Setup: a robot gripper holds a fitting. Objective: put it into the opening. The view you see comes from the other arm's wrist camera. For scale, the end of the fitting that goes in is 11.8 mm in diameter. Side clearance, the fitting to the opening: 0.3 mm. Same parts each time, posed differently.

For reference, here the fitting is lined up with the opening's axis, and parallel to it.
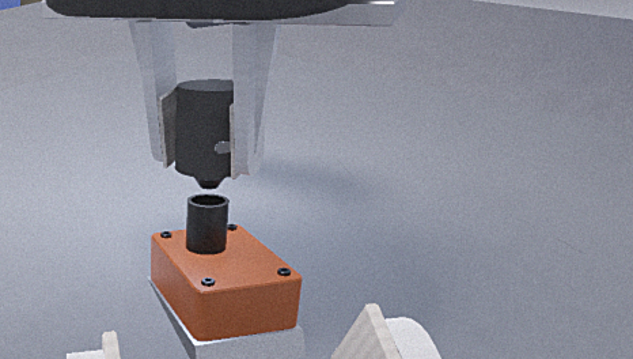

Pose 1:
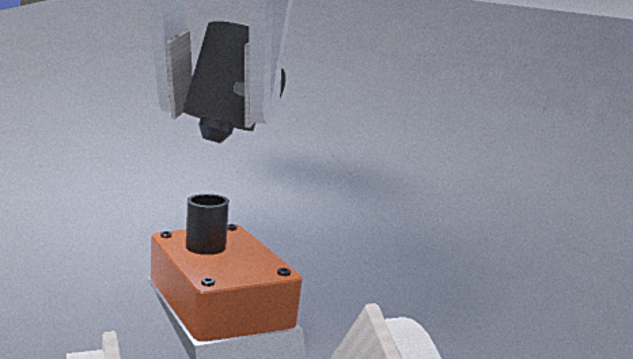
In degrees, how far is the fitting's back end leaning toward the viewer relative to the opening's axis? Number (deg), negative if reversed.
-16

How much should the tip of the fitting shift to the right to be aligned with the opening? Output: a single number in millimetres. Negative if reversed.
-0.2

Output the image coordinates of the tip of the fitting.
(211, 141)
